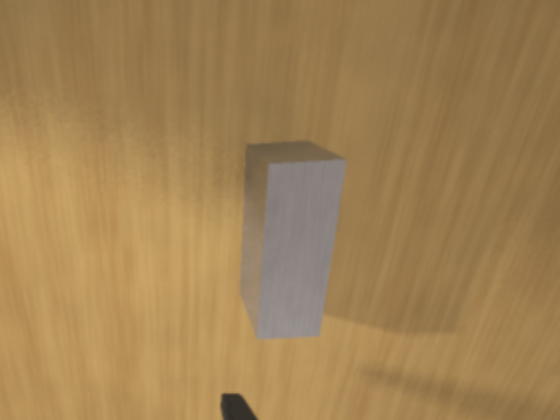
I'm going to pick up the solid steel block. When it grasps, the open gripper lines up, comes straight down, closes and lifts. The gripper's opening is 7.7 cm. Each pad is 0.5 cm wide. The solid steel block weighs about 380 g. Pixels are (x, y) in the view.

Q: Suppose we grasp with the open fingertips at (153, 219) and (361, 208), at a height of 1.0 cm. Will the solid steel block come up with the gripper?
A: Yes
